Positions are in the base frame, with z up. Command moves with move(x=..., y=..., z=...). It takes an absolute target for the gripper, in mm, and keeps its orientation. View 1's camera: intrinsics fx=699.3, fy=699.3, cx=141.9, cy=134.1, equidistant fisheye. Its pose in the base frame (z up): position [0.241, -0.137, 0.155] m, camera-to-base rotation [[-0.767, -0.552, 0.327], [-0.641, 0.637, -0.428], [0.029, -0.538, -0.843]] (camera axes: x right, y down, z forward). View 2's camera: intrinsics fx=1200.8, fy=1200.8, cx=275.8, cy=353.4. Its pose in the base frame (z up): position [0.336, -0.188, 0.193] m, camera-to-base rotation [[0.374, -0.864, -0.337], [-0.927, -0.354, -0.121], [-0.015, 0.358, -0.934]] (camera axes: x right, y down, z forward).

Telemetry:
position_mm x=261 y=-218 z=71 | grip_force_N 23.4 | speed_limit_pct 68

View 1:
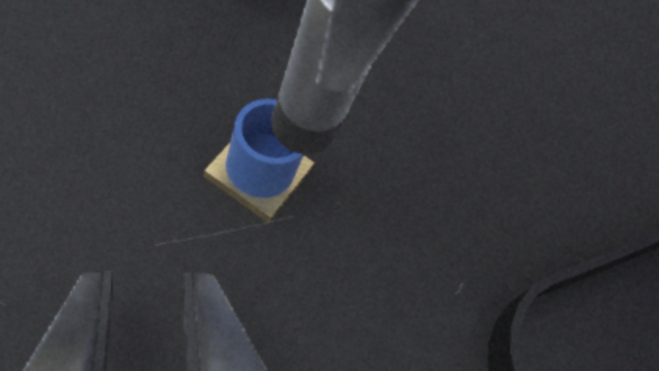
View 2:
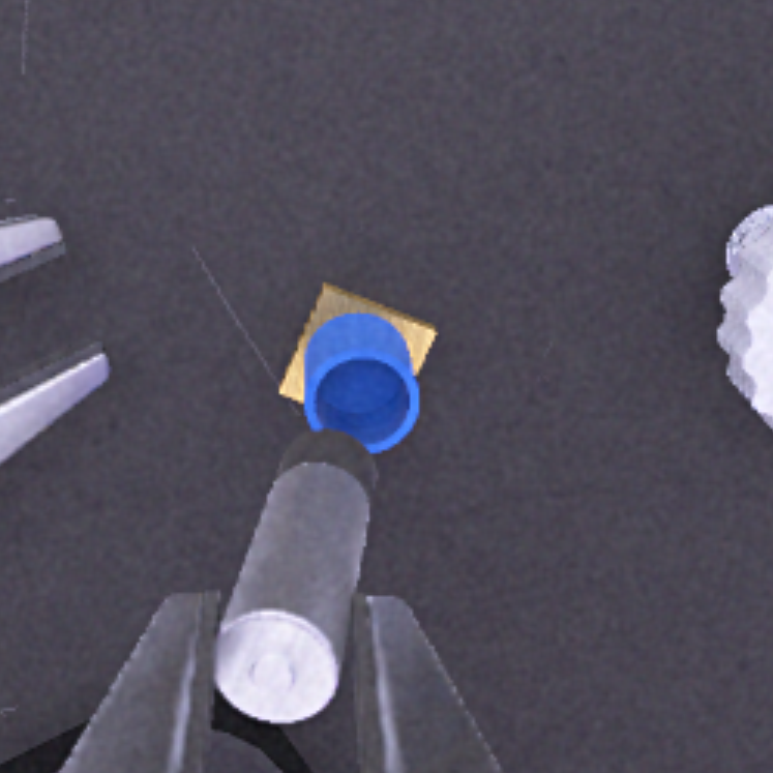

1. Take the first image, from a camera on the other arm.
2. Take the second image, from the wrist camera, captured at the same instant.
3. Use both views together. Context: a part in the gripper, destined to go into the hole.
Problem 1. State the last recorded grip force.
23.4 N
